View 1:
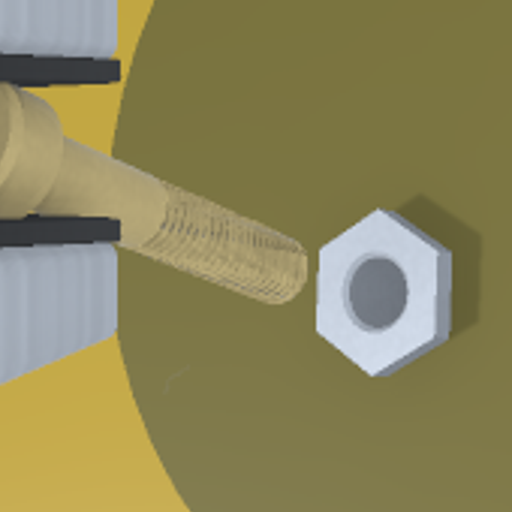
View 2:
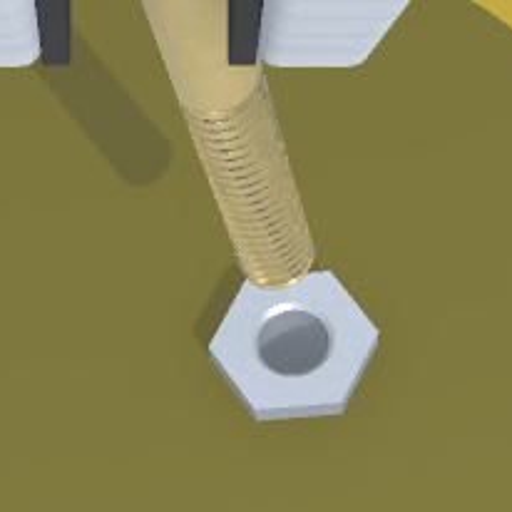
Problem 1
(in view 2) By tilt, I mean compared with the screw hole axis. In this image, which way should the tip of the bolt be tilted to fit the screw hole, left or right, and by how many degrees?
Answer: Left, 10 degrees
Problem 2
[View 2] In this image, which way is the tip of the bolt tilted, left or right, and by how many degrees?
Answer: Right, 10 degrees
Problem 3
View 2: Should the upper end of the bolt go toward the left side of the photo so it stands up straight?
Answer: No
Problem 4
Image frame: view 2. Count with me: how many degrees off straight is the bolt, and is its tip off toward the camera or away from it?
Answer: 5 degrees, toward the camera.
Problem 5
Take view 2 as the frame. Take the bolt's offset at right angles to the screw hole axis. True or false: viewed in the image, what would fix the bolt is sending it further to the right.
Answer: True
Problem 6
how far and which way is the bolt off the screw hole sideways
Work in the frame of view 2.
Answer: 1.0 mm left
